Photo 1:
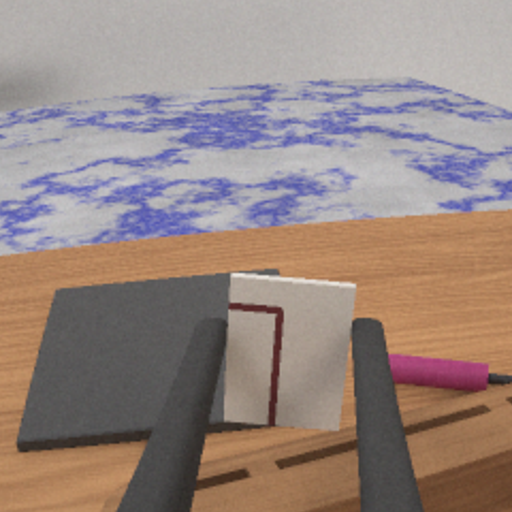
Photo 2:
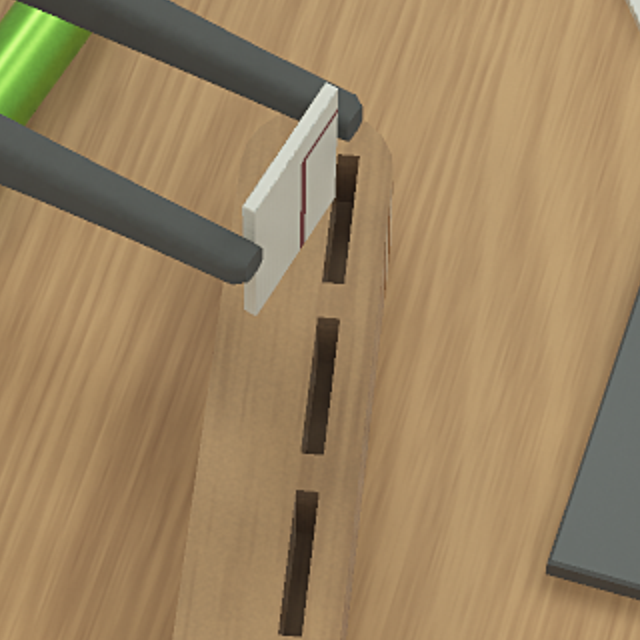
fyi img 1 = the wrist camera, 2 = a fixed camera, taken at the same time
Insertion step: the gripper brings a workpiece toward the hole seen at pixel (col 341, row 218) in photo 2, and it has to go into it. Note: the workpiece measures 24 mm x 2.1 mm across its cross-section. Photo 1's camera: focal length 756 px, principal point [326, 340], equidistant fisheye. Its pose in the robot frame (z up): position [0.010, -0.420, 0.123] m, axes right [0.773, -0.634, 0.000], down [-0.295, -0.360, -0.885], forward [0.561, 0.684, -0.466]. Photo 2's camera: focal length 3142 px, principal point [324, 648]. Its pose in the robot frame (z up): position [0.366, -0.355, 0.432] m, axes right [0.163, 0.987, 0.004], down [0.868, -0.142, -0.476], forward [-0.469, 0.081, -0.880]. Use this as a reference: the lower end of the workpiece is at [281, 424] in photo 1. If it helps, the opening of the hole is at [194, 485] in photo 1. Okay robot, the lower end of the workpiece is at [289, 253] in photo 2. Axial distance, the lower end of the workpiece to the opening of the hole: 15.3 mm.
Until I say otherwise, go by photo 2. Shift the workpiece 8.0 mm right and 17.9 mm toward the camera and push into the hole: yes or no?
No. That move goes the wrong way. Tilt the workpiece's tail end 6.8° away from the camera, pivoting on its leading end. Turn it 24.1° counterclockwise, as seen from its tail end. Shift the workpiece 8.0 mm right and 17.9 mm away from the camera. Then push it straight in.
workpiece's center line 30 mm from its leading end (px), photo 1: [292, 289]
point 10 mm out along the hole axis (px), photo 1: [190, 449]
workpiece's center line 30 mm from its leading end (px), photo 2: [290, 153]
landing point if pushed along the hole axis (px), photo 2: [290, 310]
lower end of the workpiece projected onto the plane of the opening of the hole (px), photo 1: [283, 481]
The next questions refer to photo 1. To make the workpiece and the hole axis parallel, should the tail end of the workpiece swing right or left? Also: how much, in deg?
left, 6.2°
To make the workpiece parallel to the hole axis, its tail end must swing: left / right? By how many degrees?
left, 6.2°
